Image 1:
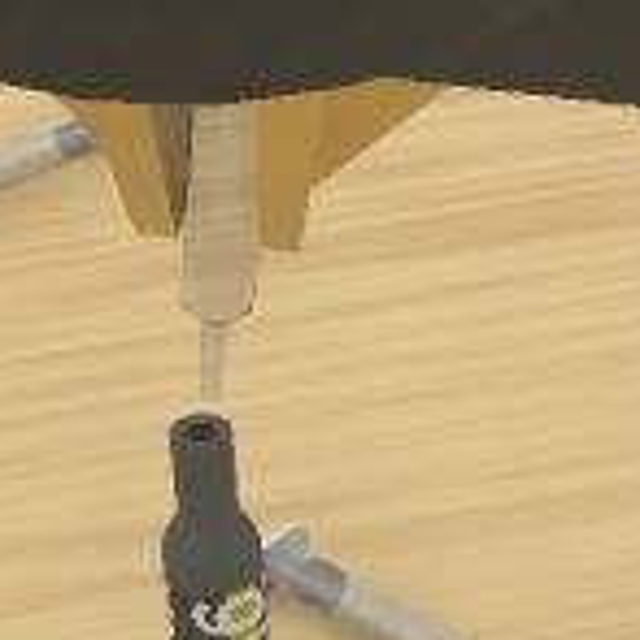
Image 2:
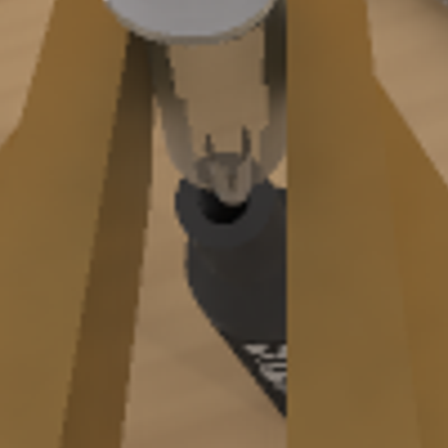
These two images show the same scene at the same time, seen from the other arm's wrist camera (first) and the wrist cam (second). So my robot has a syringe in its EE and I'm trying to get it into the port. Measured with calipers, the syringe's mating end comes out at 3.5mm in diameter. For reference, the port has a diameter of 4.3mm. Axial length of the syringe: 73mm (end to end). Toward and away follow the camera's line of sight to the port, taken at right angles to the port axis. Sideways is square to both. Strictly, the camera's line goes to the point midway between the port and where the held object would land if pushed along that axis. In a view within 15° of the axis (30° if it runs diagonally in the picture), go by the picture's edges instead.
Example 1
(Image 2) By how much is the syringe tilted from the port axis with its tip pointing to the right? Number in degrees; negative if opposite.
-7
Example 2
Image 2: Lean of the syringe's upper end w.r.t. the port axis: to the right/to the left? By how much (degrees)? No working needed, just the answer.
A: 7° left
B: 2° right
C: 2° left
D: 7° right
D
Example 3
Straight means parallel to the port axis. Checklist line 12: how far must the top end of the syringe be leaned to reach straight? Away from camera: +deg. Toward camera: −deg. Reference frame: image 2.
4°
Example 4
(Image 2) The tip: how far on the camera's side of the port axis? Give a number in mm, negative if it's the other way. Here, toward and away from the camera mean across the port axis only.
1.8
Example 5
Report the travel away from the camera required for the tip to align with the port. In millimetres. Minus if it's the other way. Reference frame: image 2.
1.8
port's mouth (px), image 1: (200,432)
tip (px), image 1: (210,393)
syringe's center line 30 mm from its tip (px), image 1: (226,181)
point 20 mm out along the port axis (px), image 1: (188,299)
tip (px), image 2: (232,186)
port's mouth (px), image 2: (223,199)
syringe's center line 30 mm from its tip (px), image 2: (218,57)
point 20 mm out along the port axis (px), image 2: (178,124)
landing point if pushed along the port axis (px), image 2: (245,210)
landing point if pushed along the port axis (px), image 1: (214,436)
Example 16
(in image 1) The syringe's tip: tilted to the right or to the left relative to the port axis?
left
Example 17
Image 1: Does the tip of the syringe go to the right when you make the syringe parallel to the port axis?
yes
